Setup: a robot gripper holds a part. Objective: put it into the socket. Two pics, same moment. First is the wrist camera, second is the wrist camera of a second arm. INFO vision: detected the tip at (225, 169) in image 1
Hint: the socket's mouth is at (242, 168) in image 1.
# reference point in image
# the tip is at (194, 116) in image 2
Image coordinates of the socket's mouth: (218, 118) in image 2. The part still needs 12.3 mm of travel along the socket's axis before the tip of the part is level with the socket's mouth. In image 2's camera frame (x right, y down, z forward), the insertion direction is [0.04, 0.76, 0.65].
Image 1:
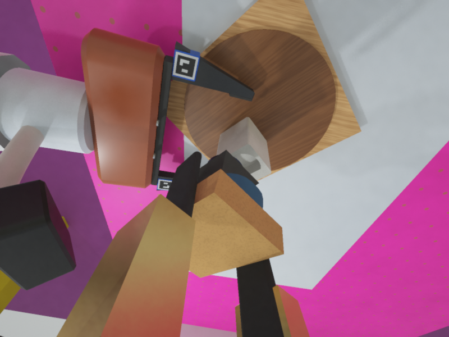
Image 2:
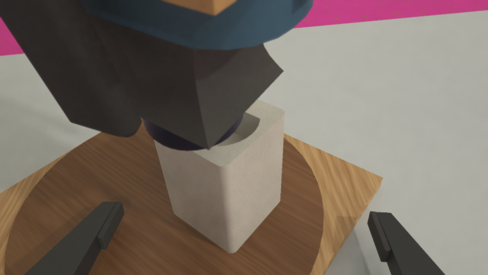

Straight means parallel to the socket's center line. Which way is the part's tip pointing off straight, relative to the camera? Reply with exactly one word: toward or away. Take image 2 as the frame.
away

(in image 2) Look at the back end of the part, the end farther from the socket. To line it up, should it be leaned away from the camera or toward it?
Away

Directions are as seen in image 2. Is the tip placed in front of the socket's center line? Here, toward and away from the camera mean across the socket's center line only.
Yes

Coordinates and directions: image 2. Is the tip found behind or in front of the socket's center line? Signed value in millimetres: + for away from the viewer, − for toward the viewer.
-13.8

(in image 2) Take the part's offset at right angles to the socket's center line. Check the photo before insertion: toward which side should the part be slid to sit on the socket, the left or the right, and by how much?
The right, 7.0 mm

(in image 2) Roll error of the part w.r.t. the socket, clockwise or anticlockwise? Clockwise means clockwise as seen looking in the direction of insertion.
Anticlockwise

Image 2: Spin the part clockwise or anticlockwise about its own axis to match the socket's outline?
Clockwise
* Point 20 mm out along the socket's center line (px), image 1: (242, 185)
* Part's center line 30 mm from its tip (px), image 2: (176, 13)
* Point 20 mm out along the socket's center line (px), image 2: (212, 64)
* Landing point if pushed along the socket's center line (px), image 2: (199, 148)
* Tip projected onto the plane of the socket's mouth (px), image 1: (226, 159)

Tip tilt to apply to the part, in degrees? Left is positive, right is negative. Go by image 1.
+5°
